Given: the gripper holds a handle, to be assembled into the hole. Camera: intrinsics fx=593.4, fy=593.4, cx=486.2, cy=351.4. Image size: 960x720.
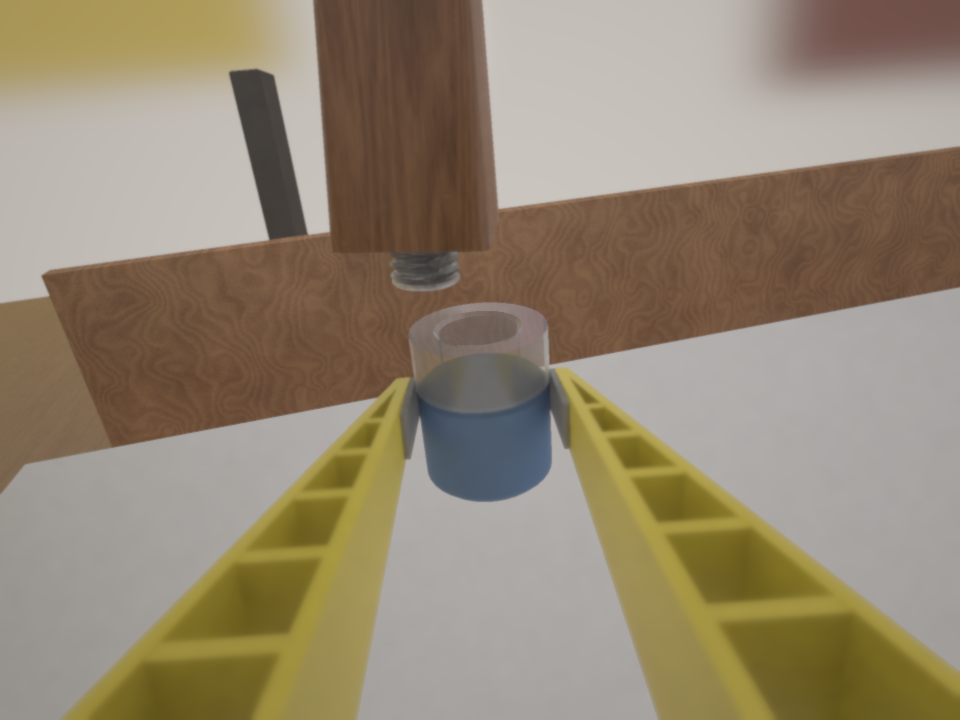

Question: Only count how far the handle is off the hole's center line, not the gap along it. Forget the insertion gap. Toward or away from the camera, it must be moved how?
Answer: Toward the camera
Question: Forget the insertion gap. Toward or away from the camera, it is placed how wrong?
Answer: Too far away from the camera
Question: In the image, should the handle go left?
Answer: No
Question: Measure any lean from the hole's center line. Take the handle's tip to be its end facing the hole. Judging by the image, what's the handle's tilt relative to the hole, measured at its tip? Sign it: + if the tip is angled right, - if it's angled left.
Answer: -2.5°
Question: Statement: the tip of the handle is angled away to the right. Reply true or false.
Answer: false
